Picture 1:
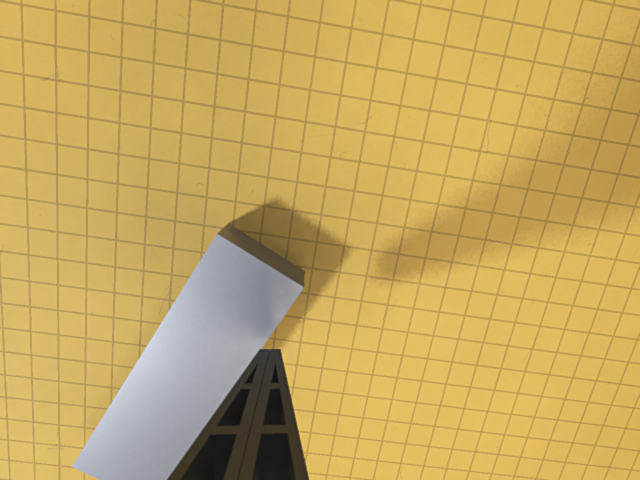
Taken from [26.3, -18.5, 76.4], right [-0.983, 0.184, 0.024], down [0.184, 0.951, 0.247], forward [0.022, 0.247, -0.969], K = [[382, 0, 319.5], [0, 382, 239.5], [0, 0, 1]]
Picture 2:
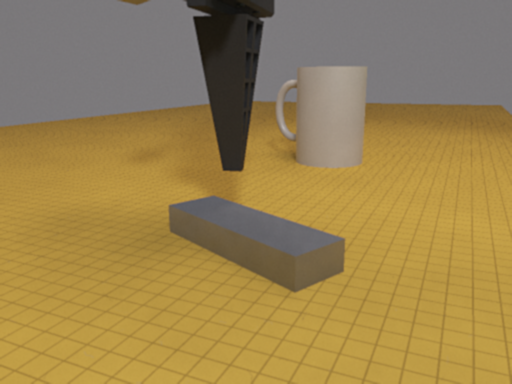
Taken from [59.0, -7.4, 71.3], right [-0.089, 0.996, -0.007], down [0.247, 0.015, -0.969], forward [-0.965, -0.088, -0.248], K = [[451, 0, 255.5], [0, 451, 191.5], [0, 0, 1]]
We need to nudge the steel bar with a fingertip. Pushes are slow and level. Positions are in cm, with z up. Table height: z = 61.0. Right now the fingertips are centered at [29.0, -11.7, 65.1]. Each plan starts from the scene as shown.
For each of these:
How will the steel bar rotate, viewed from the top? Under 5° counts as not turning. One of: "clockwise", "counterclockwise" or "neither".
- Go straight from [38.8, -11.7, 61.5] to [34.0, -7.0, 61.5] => counterclockwise
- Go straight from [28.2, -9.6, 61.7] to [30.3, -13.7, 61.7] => counterclockwise
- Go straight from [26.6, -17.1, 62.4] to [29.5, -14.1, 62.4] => neither
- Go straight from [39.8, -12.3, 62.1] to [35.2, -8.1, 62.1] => counterclockwise
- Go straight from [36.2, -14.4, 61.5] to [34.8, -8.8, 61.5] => counterclockwise
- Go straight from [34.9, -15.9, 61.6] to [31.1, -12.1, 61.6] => clockwise
